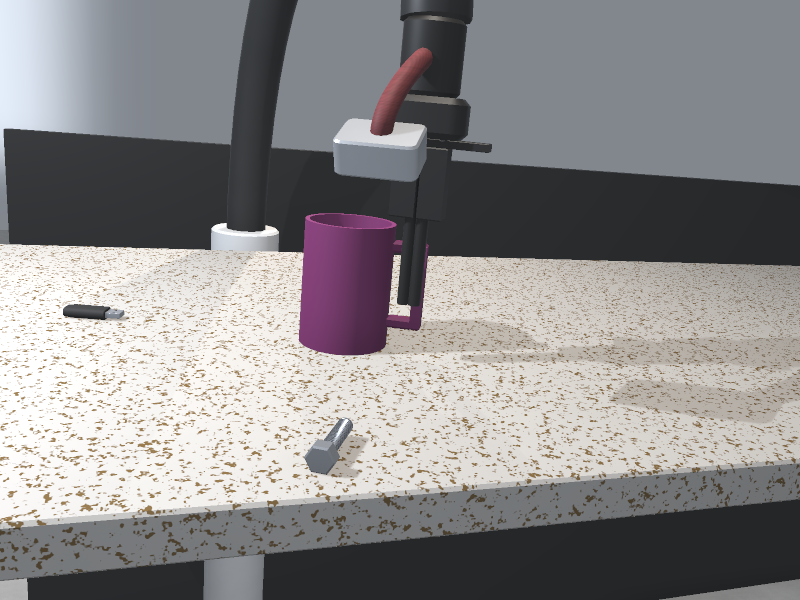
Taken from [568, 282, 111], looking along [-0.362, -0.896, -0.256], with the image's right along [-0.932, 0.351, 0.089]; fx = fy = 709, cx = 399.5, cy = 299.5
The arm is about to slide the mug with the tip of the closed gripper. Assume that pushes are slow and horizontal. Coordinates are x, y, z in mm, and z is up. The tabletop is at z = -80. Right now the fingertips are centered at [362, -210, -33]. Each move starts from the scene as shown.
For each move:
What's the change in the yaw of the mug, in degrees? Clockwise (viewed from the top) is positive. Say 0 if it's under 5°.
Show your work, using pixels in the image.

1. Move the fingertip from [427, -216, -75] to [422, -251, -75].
Center of mass: [353, 290]
Path: [322, 355] to [317, 340]
Looking along the push, its line passes 29 mm left of the center of mass.
Pushing on the left turns it clockwise.
Answer: 17

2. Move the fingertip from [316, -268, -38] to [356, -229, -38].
Center of mass: [353, 290]
Path: [432, 290] to [406, 303]
Looking along the push, its line passes 47 mm left of the center of mass.
Pushing on the left turns it clockwise.
Answer: 26

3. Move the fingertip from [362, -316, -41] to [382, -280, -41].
Center of mass: [353, 290]
Path: [365, 281] to [356, 291]
Looking along the push, its line passes 1 mm right of the center of mass.
That leaves almost no lever to turn it.
Answer: 0
